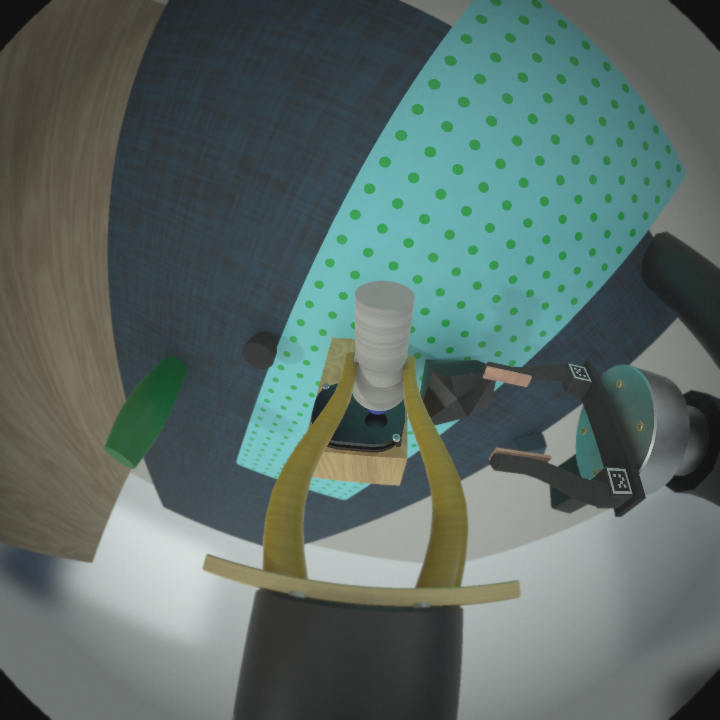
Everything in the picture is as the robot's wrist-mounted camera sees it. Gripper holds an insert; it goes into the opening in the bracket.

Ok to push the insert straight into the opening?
Not yet. Move the insert 6.4 mm away from the viewer. Then guide it straight in.
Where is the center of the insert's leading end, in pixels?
[377, 405]
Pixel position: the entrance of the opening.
[376, 420]
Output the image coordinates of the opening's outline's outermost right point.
[387, 421]
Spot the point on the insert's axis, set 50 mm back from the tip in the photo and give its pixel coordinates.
[382, 335]
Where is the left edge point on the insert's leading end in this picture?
[366, 405]
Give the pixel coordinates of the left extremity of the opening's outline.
[364, 419]
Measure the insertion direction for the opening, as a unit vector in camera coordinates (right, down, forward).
[0.00, 0.74, 0.67]
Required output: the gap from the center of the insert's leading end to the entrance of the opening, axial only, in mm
22.5 mm
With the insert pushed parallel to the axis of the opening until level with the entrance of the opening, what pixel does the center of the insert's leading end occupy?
[375, 428]
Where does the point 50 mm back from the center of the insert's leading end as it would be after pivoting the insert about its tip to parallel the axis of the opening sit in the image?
[382, 335]
